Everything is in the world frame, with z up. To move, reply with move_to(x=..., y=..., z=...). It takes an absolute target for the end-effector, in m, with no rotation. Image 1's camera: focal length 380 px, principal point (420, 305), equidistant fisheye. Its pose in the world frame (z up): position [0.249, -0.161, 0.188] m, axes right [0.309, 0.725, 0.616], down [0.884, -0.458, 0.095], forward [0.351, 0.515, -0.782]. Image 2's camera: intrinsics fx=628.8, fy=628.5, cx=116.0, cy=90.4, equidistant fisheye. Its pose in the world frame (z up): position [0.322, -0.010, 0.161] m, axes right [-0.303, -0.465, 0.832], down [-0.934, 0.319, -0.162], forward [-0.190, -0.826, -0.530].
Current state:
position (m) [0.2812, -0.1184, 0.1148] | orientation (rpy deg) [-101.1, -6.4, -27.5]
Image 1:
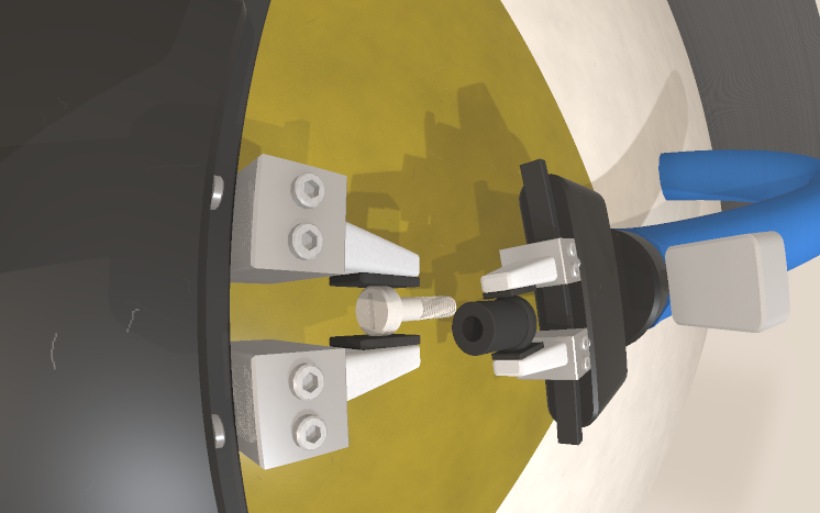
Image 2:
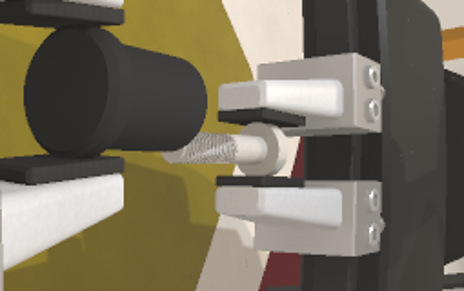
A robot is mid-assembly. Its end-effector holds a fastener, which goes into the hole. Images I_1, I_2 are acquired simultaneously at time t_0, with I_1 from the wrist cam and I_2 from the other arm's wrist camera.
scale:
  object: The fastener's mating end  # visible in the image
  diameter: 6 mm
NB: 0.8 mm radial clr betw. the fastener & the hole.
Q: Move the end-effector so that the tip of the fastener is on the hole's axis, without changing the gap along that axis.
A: move_to(x=0.2871, y=-0.1206, z=0.1192)
